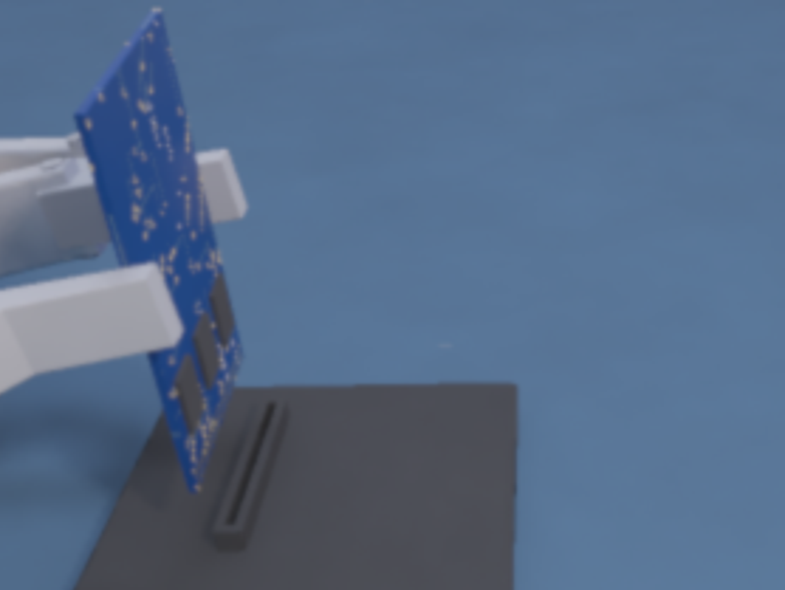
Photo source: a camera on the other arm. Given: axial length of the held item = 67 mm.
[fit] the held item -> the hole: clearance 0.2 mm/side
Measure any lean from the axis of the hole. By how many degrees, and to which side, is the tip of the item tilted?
1.8° to the right
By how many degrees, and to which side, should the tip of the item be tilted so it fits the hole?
1.8° to the left
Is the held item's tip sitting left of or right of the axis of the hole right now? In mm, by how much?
4.7 mm left
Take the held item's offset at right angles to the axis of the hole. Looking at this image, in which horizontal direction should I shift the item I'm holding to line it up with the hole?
To the right.
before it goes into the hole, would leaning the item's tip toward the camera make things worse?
no
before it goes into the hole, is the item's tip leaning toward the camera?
no
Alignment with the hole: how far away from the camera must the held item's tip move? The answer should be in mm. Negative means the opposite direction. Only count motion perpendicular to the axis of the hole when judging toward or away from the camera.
0.7
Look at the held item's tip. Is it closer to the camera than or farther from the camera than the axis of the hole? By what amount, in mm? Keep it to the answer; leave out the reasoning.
0.7 mm closer
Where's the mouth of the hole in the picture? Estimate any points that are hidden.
(252, 459)
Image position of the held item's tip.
(218, 420)
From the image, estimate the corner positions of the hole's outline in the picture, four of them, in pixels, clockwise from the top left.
(268, 402), (277, 401), (234, 525), (224, 525)
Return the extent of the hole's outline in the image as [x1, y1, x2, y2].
[224, 401, 277, 525]
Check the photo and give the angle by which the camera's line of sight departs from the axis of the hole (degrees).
57.9
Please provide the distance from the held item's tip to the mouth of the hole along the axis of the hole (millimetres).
10.4
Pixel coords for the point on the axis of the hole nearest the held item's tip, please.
(243, 414)
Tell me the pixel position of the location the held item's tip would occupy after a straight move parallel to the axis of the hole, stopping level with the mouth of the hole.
(229, 465)
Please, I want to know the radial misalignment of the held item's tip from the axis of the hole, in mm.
4.8
